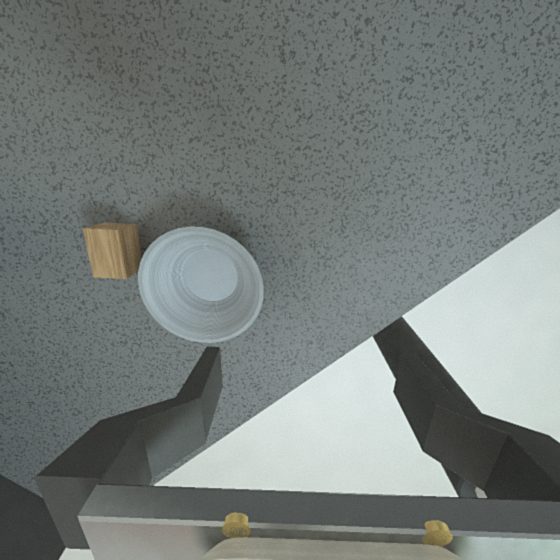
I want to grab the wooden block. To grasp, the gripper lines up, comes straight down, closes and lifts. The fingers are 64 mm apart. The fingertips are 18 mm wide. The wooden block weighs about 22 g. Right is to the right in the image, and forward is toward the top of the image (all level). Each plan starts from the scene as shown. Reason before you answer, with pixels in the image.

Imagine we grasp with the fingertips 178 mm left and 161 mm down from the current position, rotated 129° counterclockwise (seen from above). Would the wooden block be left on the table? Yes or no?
Open fingertips: (76, 224) and (131, 277)
Their height above the table: 5 mm
Way in: clear.
The fingers overlap it by 24 mm from their tips.
They meet a corner or a slope.
That's too steep for friction to hold.
Answer: Yes

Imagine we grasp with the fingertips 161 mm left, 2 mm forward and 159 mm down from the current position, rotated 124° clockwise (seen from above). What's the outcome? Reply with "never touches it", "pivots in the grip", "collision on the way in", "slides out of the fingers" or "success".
Open fingertips: (108, 277) and (136, 222)
Their height above the table: 7 mm
Way in: clear.
The fingers overlap it by 23 mm from their tips.
Width at the pads: 51 mm
Once gripped, the pads press on it head-on.
Weight: about 22 g
Center of mass: (115, 250), 2 mm horizontally from the middle of where it's gripped
The pads can hold that.
Answer: success
